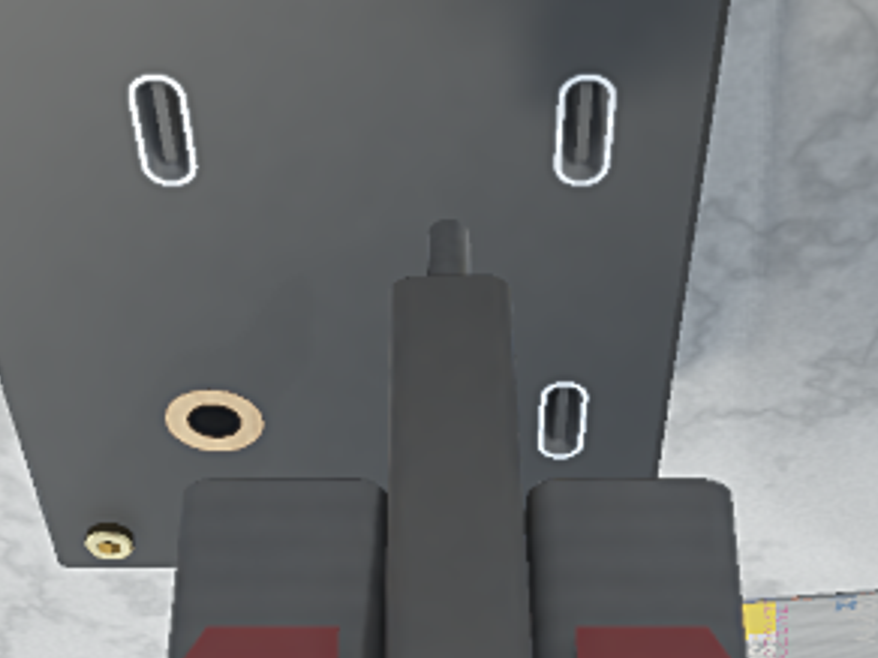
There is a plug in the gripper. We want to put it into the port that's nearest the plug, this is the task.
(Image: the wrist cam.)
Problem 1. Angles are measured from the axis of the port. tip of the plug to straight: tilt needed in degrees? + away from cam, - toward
-8°
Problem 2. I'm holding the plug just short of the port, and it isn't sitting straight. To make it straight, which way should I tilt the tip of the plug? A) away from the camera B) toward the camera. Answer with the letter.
B
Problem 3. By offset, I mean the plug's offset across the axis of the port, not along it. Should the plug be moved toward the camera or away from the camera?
away from the camera
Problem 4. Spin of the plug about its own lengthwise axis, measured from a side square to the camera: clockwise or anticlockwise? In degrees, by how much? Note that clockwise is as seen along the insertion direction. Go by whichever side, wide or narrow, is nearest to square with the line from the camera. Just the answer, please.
Clockwise, 1 degree
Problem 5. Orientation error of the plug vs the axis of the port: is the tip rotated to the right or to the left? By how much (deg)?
Left, 1 degree
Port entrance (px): (584,131)
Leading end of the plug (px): (448,272)
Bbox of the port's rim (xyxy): [560, 79, 609, 180]
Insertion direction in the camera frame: [0.00, -0.85, 0.52]
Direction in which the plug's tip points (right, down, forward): [-0.02, -0.76, 0.64]
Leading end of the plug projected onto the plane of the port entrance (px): (449,118)
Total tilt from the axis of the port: 9 degrees
